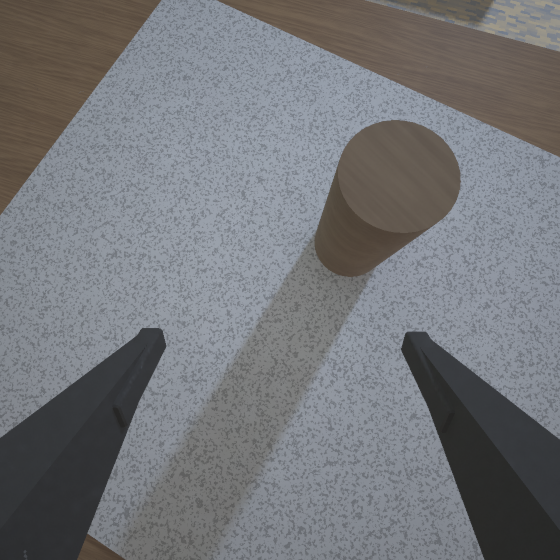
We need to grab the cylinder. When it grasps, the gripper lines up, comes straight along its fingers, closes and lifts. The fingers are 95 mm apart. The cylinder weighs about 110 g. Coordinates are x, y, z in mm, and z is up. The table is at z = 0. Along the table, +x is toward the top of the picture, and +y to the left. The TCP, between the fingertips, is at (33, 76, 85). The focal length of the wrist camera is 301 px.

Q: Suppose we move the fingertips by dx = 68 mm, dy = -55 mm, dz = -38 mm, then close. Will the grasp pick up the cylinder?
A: Yes

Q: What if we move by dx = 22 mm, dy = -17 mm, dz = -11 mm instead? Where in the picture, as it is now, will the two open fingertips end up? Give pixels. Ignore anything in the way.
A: (214, 287) and (427, 289)

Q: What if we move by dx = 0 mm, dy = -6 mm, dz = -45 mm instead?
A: (207, 336) and (381, 338)

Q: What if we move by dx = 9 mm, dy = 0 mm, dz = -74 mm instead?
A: (209, 321) and (356, 323)
